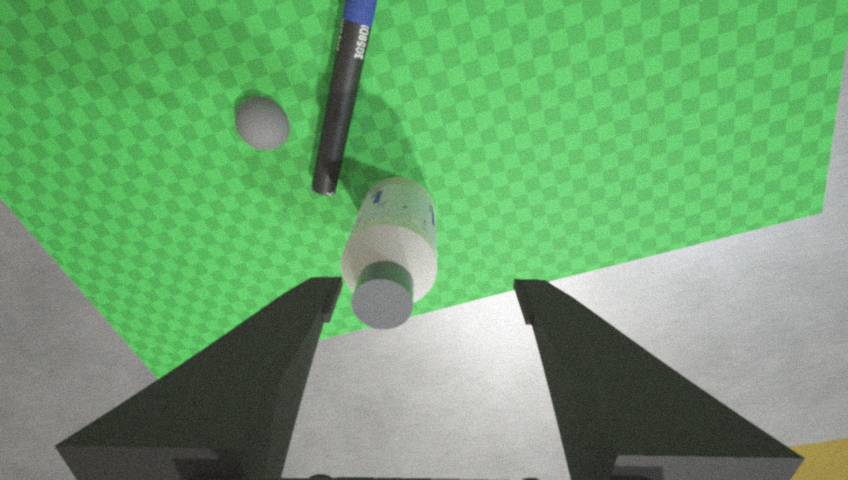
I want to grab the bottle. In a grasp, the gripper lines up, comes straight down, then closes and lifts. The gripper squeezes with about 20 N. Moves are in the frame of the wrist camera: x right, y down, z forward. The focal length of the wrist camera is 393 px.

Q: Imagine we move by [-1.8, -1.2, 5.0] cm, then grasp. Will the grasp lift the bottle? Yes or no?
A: No

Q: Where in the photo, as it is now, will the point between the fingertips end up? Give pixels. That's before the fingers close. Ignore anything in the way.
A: [390, 246]

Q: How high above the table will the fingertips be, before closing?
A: 8.3 cm

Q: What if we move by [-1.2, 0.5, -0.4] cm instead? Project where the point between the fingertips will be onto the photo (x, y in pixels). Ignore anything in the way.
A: [394, 296]

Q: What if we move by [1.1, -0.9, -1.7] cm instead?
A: [462, 260]

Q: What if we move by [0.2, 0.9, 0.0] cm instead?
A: [432, 305]

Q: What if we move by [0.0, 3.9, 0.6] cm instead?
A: [427, 384]

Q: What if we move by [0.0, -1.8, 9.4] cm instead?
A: [426, 235]

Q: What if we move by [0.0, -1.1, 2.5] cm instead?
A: [427, 248]

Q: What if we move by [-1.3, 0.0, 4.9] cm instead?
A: [400, 270]

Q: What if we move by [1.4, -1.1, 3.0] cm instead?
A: [458, 250]
